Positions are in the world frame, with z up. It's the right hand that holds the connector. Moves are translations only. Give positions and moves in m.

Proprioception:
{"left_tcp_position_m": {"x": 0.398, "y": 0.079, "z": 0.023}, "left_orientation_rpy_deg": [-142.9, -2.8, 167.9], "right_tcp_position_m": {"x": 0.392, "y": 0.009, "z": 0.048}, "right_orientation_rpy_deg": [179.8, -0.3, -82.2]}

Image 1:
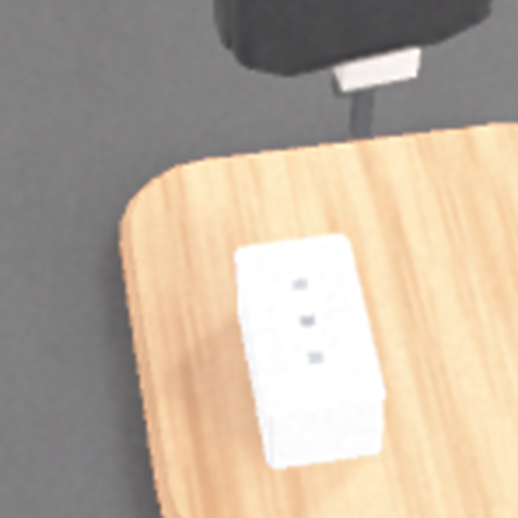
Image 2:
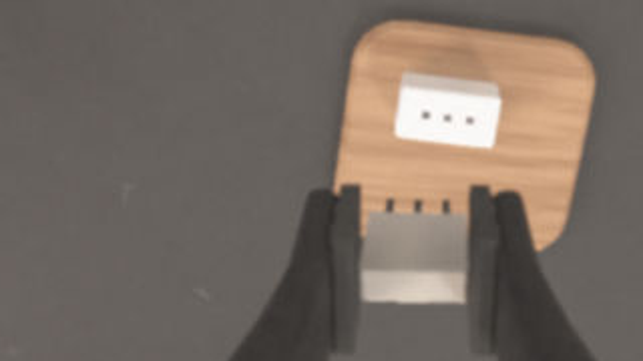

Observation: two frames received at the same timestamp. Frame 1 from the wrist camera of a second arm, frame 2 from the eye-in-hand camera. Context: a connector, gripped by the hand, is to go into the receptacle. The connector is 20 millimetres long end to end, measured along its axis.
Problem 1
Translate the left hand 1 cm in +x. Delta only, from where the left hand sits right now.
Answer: {"x": 0.010, "y": 0.000, "z": 0.000}
